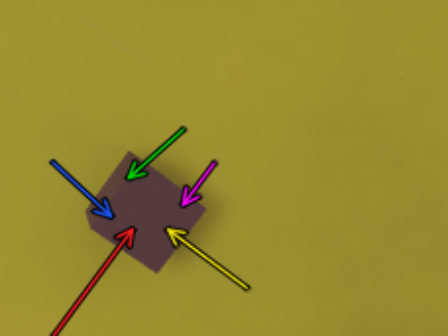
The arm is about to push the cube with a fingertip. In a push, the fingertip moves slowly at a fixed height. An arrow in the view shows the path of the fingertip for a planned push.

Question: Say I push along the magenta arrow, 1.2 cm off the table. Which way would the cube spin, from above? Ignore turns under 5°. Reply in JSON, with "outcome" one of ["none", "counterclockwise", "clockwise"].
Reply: {"outcome": "clockwise"}
